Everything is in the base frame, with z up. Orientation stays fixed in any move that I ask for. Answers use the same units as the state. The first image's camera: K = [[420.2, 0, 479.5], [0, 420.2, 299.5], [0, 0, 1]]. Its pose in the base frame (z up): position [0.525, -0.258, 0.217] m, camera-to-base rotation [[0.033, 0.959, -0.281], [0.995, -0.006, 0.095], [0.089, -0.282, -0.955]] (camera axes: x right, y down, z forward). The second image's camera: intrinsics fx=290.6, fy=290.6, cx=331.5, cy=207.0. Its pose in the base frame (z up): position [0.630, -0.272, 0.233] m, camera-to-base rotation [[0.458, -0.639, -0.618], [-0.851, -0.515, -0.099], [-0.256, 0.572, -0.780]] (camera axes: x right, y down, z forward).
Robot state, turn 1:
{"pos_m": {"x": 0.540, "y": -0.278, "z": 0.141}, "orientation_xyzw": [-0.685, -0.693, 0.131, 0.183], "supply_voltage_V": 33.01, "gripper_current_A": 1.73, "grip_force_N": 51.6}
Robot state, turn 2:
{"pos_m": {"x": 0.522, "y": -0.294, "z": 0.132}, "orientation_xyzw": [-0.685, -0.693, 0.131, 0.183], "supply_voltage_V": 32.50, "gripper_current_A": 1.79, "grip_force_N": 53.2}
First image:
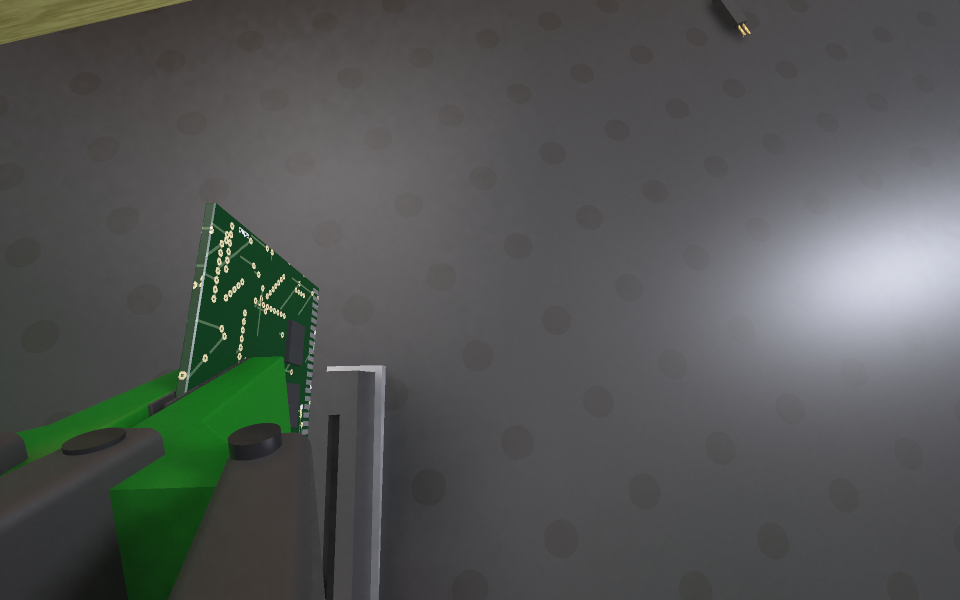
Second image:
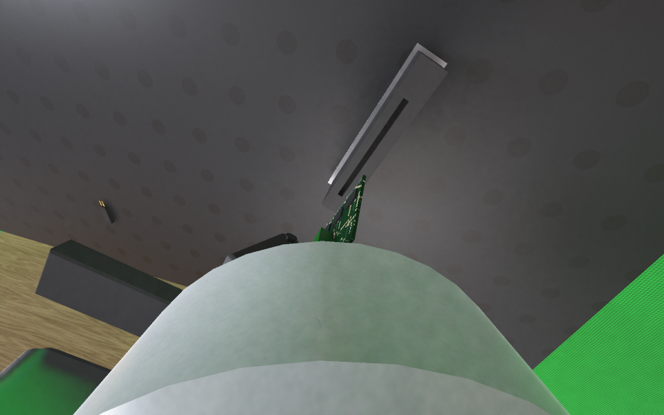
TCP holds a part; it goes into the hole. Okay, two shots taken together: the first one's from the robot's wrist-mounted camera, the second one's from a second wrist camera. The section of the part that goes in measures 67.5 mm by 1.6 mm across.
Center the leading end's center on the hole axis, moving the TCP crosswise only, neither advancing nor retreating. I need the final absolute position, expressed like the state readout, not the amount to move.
{"x": 0.558, "y": -0.292, "z": 0.128}
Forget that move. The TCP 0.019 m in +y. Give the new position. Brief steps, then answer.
Now at {"x": 0.522, "y": -0.294, "z": 0.132}
Move by {"x": 0.000, "y": 0.019, "z": 0.000}
x: 0.522 + 0.000 = 0.522
y: -0.294 + 0.019 = -0.275
z: 0.132 + 0.000 = 0.132
Answer: {"x": 0.522, "y": -0.275, "z": 0.132}
